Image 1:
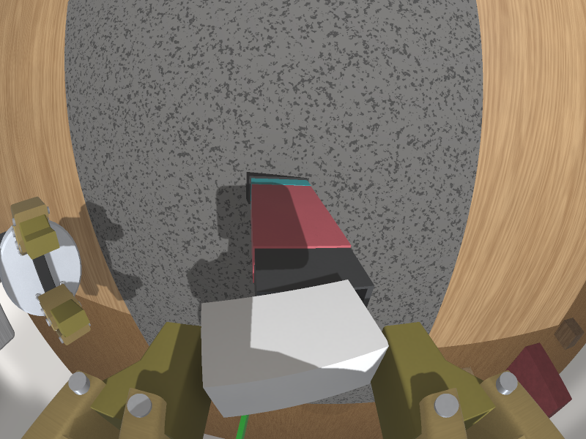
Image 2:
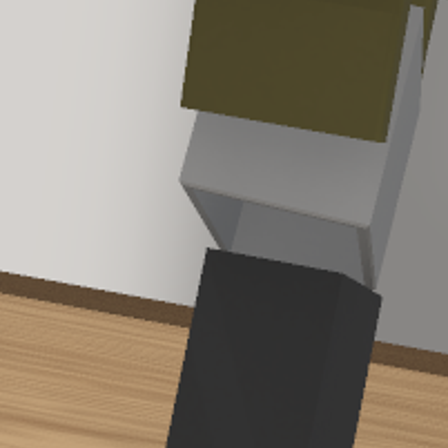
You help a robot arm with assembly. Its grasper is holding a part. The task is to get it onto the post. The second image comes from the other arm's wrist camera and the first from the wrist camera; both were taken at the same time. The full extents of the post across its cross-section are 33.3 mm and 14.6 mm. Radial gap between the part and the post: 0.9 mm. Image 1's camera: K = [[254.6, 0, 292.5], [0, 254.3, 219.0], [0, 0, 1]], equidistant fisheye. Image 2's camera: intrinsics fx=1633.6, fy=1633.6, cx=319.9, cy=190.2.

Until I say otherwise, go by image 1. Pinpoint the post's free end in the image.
(315, 308)
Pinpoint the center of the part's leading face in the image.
(278, 316)
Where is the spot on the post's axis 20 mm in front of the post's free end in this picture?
(334, 366)
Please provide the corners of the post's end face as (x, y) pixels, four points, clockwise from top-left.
(256, 291), (374, 285), (362, 319), (256, 328)
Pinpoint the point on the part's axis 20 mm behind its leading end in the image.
(298, 380)
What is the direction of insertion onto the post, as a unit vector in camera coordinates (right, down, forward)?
[-0.15, -0.43, 0.89]
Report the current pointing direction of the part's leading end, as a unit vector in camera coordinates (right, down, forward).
[-0.25, -0.46, 0.85]
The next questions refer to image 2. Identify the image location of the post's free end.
(301, 274)
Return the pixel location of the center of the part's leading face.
(286, 242)
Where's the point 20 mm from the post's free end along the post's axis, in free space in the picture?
(336, 103)
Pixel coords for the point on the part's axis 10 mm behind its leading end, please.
(309, 154)
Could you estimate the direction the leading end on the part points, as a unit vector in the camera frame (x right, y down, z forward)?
[-0.24, 0.95, -0.20]
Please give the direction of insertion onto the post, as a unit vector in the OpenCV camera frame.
[-0.20, 0.98, -0.10]
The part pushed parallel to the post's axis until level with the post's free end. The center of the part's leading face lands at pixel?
(282, 264)
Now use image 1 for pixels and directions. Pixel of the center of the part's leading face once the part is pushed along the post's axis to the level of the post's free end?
(277, 310)
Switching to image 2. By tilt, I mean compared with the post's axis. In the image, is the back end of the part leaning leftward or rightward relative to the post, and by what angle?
Rightward, 3°
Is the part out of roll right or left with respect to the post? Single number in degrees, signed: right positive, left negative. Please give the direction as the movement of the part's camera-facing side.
5
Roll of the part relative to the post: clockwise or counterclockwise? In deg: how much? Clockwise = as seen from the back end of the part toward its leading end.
Counterclockwise, 5 degrees
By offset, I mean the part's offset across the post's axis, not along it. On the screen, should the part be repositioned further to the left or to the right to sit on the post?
It should be repositioned further to the right.
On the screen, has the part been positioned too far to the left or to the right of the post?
It has been positioned too far to the left.
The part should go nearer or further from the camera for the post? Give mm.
Further, 10.7 mm.
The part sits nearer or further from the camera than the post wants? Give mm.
Nearer, 10.7 mm.
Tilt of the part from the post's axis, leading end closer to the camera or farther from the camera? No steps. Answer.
Closer
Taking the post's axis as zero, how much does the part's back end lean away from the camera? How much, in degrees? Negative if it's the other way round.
6
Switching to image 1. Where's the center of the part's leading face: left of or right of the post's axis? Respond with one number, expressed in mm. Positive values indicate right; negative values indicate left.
-10.5
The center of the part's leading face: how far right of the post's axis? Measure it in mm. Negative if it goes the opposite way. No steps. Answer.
-10.5
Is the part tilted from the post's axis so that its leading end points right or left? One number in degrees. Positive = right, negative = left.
-5
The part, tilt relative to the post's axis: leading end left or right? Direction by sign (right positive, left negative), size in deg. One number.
-5
